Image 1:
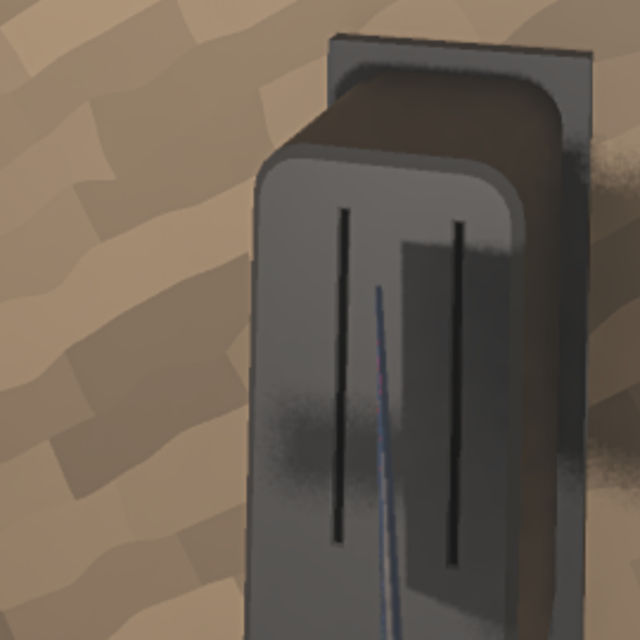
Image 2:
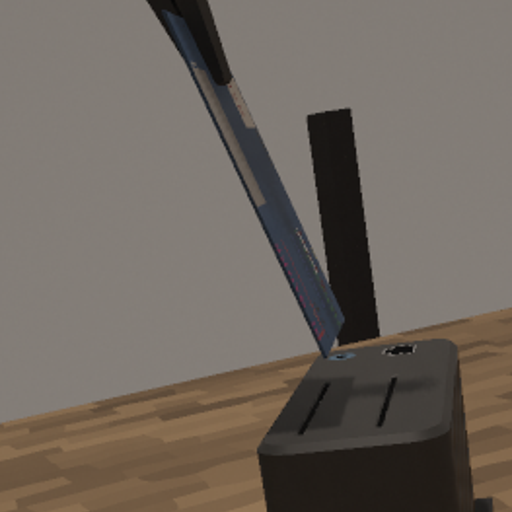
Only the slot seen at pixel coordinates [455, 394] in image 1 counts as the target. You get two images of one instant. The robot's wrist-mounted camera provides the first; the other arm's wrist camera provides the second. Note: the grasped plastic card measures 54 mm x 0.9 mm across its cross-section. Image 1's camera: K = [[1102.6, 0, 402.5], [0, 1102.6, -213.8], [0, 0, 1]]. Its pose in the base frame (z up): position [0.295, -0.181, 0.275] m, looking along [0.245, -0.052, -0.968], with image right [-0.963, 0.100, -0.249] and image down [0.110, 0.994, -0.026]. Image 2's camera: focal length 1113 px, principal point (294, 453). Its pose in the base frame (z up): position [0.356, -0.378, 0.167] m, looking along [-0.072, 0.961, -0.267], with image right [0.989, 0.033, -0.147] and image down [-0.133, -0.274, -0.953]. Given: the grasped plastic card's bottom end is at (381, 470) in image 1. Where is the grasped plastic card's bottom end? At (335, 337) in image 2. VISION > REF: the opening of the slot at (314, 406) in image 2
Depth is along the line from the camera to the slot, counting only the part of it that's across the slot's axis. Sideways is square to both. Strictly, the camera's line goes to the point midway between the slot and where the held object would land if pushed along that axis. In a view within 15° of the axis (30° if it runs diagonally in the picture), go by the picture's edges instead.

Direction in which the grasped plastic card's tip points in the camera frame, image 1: [-0.04, 0.03, 1.00]
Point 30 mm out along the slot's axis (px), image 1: (410, 507)
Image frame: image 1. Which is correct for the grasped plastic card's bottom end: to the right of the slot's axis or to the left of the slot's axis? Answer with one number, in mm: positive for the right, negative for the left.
-5.6
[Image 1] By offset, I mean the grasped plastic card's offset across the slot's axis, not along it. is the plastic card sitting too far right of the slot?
no
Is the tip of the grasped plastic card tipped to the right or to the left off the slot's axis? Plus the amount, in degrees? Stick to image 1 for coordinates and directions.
Left, 15.5 degrees
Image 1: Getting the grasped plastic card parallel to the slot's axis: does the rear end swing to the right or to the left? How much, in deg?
Left, 15.5 degrees
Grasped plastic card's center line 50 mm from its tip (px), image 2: (252, 158)
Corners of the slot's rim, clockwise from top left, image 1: (454, 228), (462, 229), (456, 561), (448, 560)
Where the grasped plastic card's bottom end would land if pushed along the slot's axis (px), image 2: (344, 400)
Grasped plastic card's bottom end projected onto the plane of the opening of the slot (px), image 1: (409, 410)
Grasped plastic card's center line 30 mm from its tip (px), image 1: (387, 618)
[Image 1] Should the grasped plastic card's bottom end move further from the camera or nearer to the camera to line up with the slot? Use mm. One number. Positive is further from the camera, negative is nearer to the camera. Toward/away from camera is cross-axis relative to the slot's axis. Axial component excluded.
-6.3
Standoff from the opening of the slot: 16.8 mm
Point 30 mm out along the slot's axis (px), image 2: (297, 293)
